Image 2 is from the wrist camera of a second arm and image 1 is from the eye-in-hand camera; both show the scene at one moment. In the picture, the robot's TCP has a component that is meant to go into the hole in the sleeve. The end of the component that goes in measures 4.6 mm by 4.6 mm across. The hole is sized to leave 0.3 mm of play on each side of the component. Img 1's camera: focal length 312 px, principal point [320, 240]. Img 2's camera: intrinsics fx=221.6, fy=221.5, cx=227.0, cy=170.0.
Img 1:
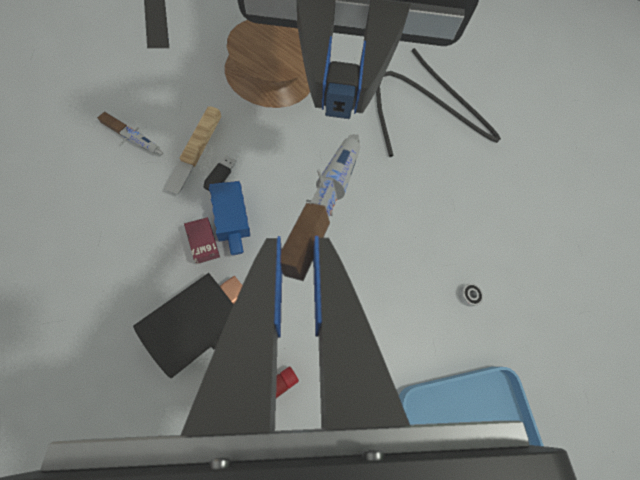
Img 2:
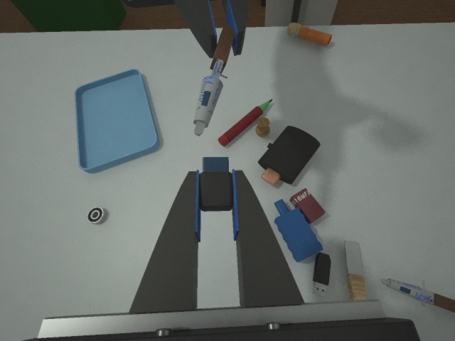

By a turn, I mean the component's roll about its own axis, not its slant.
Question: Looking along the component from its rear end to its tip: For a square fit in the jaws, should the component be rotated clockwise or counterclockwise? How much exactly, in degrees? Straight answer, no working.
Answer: clockwise, 17°

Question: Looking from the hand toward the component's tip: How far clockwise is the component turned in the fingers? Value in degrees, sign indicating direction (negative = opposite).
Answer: -17
